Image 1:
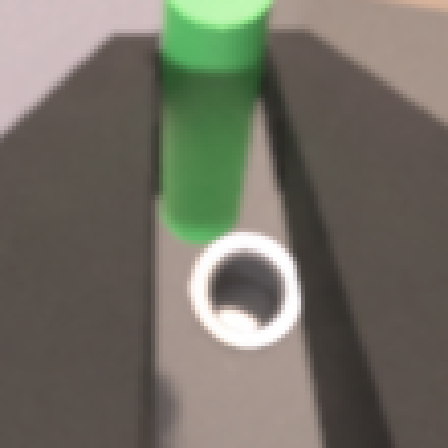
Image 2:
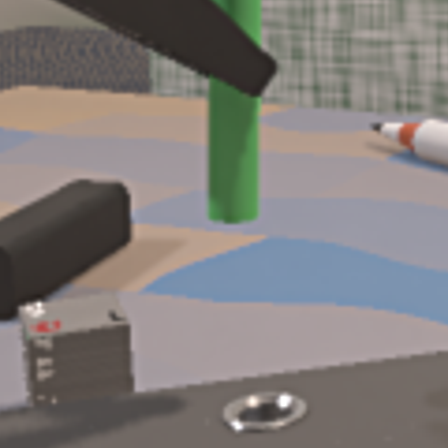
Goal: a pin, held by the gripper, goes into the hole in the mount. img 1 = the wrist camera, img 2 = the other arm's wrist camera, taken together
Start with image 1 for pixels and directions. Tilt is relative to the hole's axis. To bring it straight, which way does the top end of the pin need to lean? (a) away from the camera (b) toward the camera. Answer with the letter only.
b
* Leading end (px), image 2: (233, 216)
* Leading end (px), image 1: (200, 205)
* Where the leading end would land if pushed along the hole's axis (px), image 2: (243, 398)
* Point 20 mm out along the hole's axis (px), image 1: (252, 247)
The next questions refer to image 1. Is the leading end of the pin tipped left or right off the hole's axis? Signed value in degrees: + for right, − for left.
-1.2
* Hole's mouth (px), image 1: (246, 288)
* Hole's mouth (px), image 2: (264, 409)
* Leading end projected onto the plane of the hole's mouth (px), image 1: (198, 299)
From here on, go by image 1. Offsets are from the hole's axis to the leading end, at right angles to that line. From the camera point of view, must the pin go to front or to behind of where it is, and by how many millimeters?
To behind, 2.6 mm
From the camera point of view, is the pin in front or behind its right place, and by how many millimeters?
In front, 2.6 mm
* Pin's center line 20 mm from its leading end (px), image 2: (234, 126)
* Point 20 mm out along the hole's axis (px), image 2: (259, 322)
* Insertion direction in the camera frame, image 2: [0.03, 0.98, 0.18]
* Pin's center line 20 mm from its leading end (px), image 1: (206, 134)
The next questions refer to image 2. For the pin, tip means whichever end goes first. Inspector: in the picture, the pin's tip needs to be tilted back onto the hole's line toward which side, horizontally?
Right
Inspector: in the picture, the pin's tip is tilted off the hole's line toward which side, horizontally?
Left
